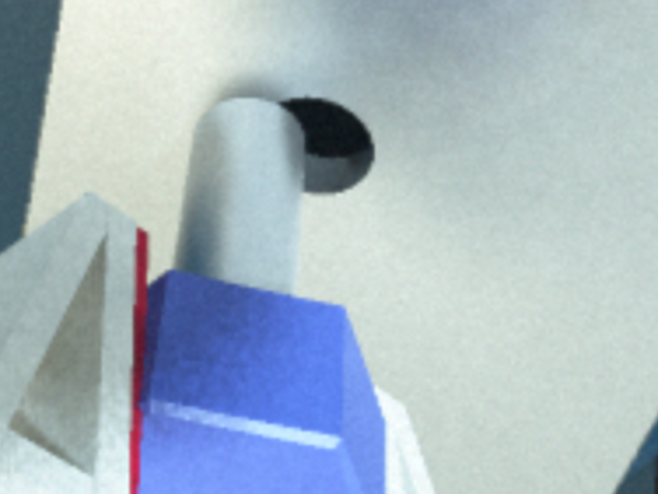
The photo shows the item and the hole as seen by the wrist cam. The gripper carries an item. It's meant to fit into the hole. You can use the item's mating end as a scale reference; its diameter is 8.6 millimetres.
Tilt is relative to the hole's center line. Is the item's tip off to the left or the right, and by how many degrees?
The left, 9°
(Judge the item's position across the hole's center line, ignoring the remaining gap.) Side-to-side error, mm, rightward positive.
-5 mm
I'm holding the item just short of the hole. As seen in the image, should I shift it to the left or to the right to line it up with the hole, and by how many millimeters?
To the right, 5 mm
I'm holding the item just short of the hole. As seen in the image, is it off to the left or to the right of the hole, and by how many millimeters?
To the left, 5 mm
